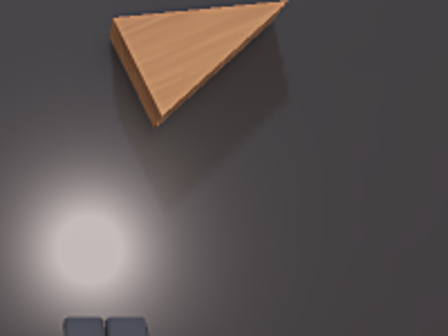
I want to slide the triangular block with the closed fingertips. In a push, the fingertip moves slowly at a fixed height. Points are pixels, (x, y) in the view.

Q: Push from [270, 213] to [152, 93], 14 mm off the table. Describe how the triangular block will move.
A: It slides, and turns clockwise by about 25° (seen from above).
